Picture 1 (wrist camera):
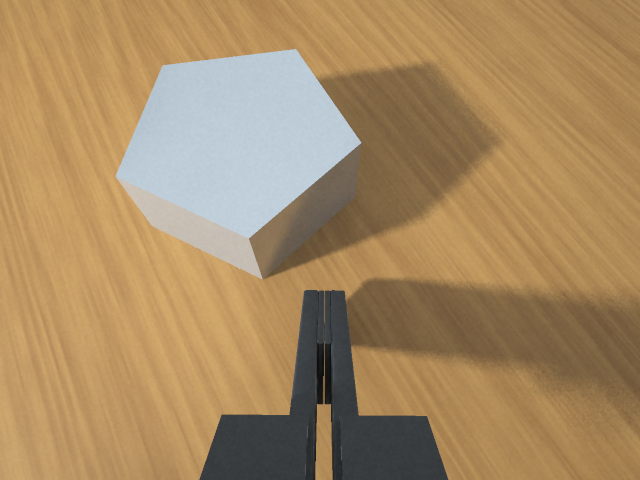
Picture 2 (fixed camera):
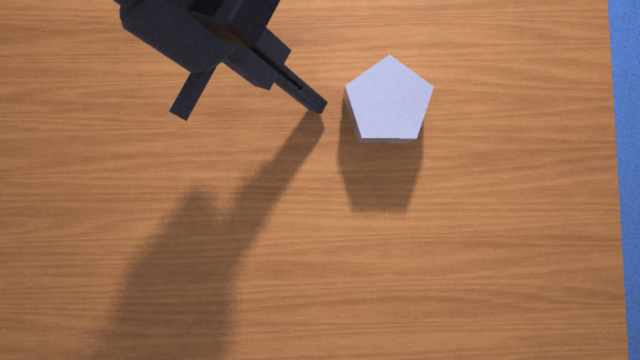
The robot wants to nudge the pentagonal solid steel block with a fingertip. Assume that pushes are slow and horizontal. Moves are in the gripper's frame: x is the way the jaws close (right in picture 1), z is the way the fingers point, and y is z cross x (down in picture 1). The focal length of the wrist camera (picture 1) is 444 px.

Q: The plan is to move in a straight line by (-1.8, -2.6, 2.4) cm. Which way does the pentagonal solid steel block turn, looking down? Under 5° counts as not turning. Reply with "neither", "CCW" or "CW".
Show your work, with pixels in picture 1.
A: The push goes from (324, 315) to (269, 212).
In picture 1, it goes mostly up.
The center of mass is at (245, 158). Projected to the push's height, it's at (249, 174).
The push's line passes through the center of mass.
Pushing up, through the center of mass, slides it with almost no turn.
Answer: neither
